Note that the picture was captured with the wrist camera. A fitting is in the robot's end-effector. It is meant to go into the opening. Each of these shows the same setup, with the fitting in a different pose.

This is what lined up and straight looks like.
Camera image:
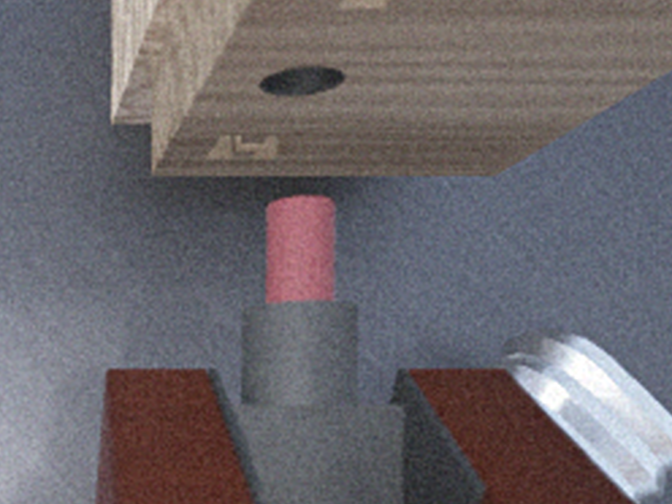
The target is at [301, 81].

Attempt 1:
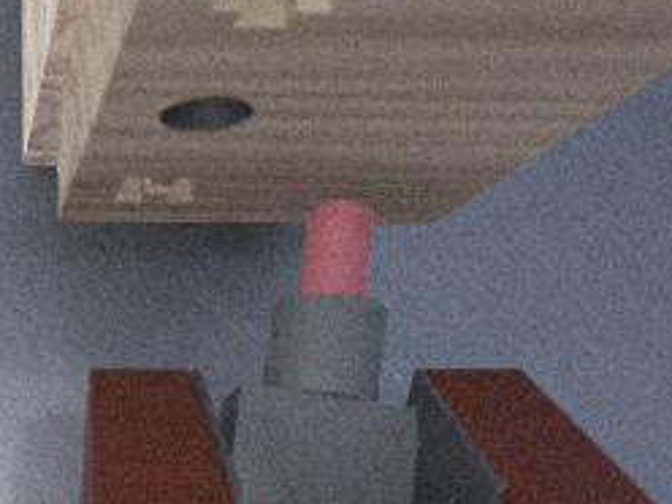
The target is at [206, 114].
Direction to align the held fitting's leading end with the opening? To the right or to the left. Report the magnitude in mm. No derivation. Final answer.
12 mm left
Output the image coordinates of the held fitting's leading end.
[341, 213]
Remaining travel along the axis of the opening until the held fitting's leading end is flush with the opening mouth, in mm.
4 mm

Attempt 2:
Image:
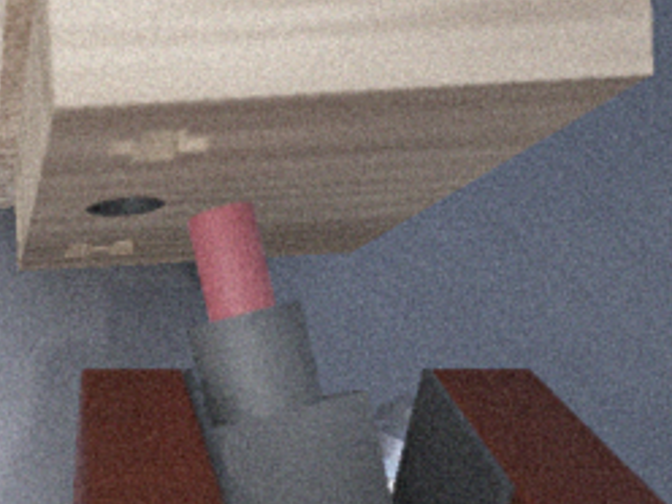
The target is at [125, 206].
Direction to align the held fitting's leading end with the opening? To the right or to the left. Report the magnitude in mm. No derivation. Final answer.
9 mm left
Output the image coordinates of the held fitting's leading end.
[219, 211]
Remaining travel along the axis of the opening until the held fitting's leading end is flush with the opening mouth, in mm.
2 mm

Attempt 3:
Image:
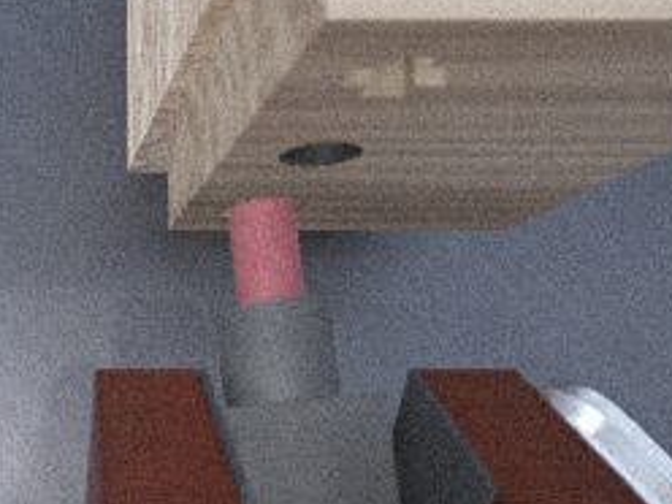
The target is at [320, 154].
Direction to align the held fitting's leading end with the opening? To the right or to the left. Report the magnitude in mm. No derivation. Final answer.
6 mm right
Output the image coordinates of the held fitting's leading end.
[260, 208]
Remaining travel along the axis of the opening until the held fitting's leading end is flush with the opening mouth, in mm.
5 mm

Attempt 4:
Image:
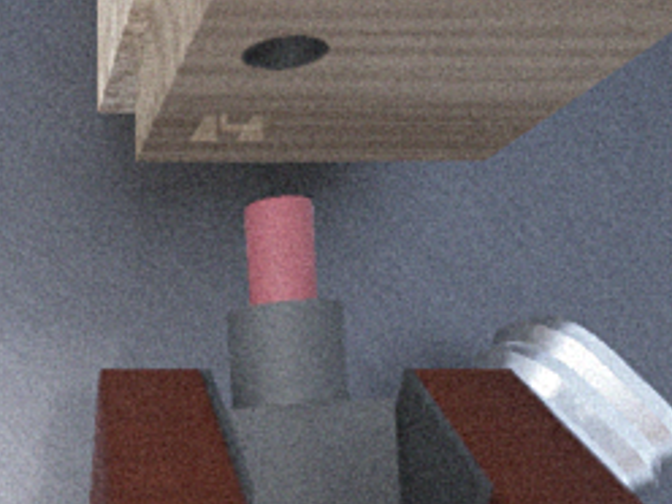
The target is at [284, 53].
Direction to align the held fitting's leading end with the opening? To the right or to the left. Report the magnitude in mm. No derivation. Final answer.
1 mm right
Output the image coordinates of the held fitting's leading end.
[277, 205]
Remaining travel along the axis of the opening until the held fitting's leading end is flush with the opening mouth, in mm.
13 mm

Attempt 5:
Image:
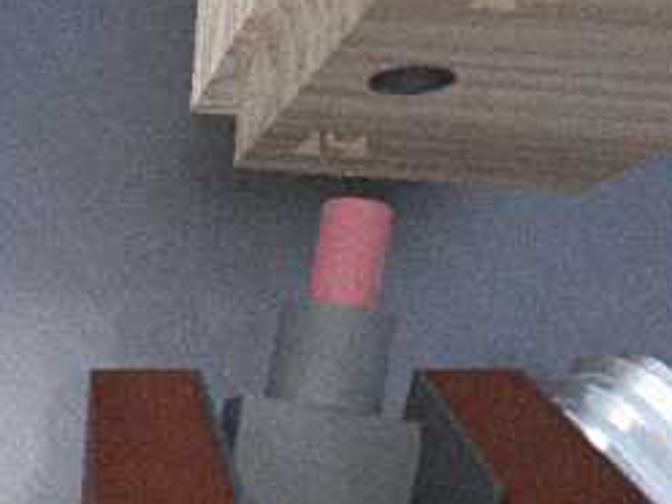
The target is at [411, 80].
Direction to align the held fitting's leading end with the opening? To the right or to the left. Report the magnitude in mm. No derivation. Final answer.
4 mm right
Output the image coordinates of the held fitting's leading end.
[358, 207]
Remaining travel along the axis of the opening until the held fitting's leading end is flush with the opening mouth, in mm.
12 mm
